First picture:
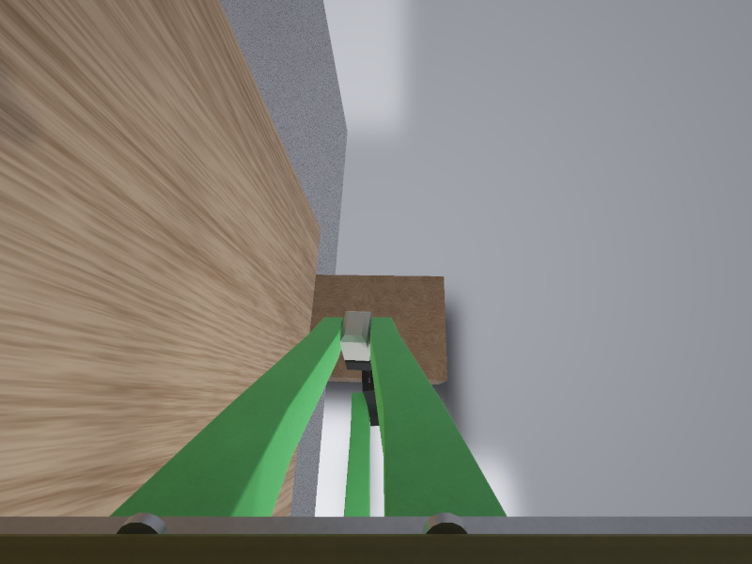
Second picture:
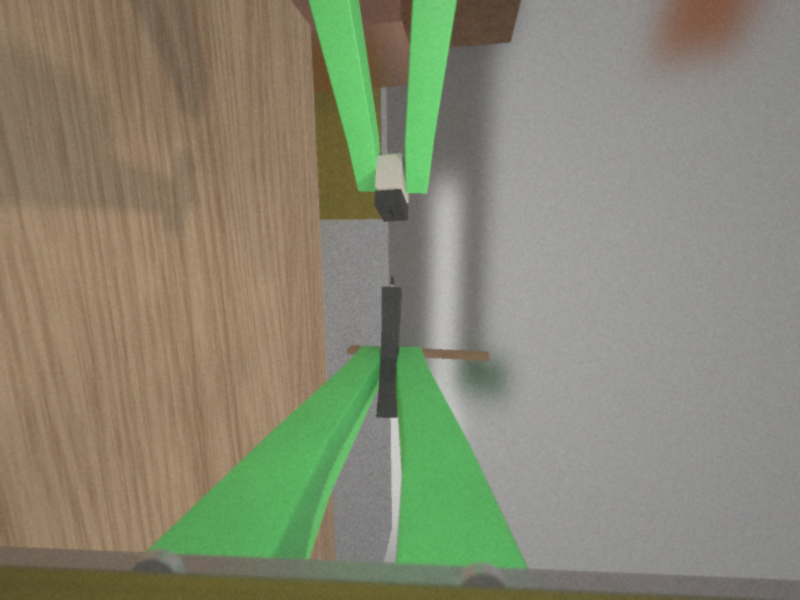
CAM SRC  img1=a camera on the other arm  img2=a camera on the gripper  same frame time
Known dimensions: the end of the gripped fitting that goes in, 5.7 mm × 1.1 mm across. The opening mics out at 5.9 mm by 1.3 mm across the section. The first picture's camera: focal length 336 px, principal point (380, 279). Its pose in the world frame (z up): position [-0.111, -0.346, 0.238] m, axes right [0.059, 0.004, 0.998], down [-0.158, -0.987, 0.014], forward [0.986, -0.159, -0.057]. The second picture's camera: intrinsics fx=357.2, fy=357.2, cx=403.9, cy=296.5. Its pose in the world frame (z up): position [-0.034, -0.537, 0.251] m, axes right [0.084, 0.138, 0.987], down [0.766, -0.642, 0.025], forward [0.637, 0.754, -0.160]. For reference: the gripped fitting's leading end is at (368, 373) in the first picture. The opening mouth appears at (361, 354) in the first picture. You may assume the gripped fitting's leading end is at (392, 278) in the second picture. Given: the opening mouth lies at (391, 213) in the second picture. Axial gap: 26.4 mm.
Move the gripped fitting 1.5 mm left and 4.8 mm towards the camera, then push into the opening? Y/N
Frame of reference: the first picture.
No. Turn the gripped fitting 9 degrees counterclockwise, as seen from its tail end. Then make that move, and guide it straight in.

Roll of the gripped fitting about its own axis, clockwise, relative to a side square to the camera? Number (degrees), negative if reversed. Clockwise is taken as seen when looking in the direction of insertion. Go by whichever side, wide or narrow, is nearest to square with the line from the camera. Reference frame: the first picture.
-7
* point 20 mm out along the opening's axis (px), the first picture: (365, 376)
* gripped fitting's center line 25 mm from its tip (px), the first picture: (372, 394)
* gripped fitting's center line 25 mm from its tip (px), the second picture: (390, 339)
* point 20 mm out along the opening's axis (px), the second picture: (390, 259)
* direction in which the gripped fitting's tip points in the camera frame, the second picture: [0.03, -0.97, 0.22]
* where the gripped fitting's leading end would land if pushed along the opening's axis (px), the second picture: (394, 218)
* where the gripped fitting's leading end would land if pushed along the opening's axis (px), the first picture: (362, 345)
